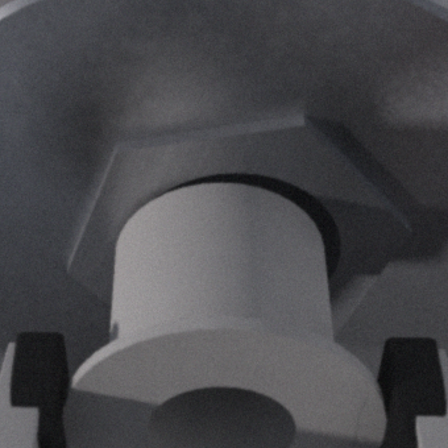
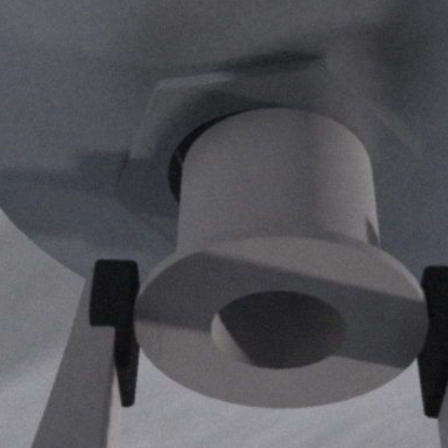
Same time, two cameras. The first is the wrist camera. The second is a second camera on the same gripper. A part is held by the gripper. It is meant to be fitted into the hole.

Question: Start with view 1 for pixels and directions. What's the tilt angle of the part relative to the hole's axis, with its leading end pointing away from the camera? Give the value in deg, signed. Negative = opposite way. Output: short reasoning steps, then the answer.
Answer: If it were straight, the part would be seen about 45° from end-on
It's seen about 47° from end-on
Its tail end leans 47 - 45 = 2° farther from the camera, so its leading end points closer to the camera
Answer: -2
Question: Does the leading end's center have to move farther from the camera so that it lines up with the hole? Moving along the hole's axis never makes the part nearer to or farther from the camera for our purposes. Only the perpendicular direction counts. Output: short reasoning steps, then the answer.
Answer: View 1: leading end at (218, 258), hole at (232, 253)
View 2: leading end at (275, 178), hole at (262, 178)
Let g be the gap along the axis, d the offset away from view 1's camera, and s the offset to the right in view 1
s ≈ -2.2 mm
In view 1 it looks 0.8 mm out along the axis: 0.71 g + 0.71 d + 0.01 s = 0.8
In view 2 it looks -0.1 mm out along the axis: 0.73 g - 0.68 d + 0.01 s = -0.1
Solving: g = 0.5 mm, d = 0.7 mm
Answer: No
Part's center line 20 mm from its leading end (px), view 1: (220, 360)
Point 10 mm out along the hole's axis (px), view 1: (234, 300)
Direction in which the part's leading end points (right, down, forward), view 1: [0.08, -0.73, 0.68]
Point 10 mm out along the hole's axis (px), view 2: (262, 222)
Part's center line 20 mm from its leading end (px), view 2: (277, 268)
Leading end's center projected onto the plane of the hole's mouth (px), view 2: (275, 175)
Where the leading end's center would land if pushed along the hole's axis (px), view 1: (218, 256)
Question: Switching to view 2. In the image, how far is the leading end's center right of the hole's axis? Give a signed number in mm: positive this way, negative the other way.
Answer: +2.2
